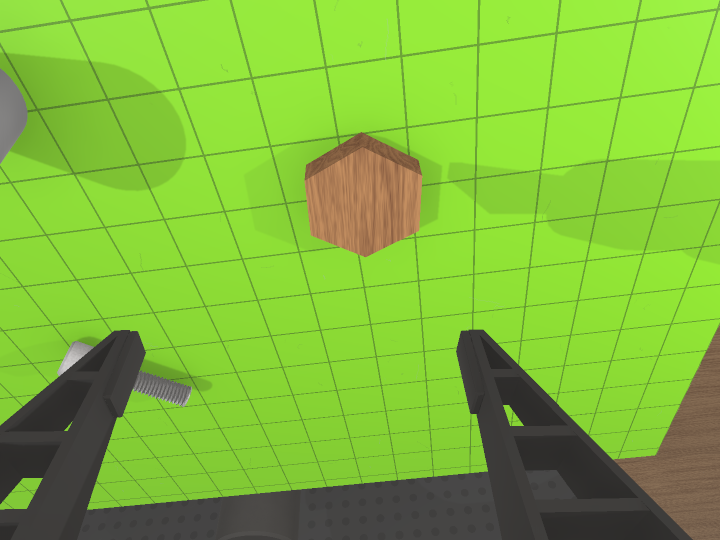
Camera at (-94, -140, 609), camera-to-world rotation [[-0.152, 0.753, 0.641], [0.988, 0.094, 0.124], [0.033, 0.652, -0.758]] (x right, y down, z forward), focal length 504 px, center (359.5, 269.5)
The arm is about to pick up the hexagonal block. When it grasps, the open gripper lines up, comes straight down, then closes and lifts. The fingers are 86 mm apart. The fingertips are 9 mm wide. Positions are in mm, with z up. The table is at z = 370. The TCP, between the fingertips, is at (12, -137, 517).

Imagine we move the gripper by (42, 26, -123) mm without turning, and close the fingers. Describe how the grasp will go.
The fingers miss it, and close on air.
